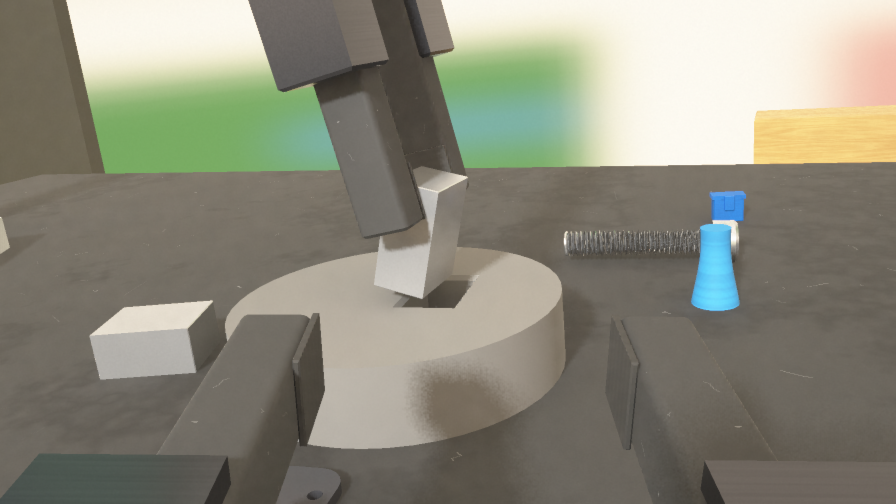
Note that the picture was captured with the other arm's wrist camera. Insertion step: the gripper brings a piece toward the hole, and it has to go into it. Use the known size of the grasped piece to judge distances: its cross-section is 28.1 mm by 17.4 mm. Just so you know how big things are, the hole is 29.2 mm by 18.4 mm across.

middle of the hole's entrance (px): (437, 290)
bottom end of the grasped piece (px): (414, 280)
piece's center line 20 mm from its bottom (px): (422, 224)
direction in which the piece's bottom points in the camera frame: [-0.15, 0.94, 0.32]
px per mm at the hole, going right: 2.9
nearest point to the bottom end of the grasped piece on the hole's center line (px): (436, 278)
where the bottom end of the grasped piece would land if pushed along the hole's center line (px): (415, 292)

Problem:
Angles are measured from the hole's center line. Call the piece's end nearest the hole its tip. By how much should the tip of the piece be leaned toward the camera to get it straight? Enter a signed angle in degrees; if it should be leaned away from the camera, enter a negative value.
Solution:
3°

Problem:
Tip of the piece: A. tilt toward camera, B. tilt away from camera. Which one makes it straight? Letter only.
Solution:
A

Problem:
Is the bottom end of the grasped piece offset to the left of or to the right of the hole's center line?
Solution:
left

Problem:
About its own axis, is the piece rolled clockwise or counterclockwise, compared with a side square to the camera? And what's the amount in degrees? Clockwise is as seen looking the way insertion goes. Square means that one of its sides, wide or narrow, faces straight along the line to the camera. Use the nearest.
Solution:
20° clockwise

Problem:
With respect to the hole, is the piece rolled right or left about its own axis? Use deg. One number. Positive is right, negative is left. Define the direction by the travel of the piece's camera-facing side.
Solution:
-4

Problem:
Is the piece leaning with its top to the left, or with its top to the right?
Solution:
Top to the right

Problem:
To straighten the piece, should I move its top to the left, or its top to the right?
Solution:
Top to the left
